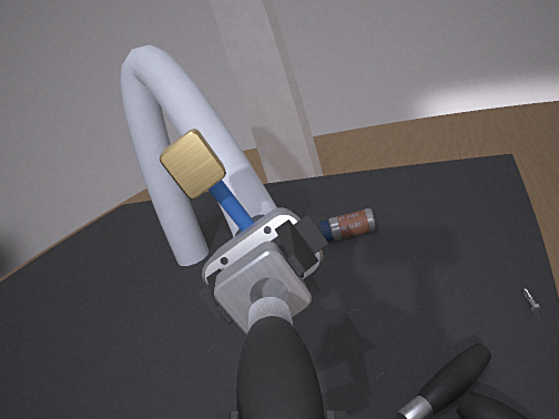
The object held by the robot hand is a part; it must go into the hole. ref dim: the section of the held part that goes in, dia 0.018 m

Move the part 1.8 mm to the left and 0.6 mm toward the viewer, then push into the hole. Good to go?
Not yet. That move goes the wrong way. Swing the part's rear end 3° to the right, pivoting on its tip. Shift the part 1.8 mm to the right and 0.6 mm toward the viewer. Then guide it straight in.
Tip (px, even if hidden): [269, 314]
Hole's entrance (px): [269, 295]
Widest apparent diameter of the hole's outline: 39 px
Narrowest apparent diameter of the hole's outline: 35 px
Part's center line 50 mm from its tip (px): [278, 390]
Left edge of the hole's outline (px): [250, 299]
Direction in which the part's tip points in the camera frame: [-0.09, -0.19, 0.98]
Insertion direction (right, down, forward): [-0.13, -0.15, 0.98]
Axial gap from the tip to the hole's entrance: 18.7 mm
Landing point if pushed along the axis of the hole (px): [265, 297]
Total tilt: 3°
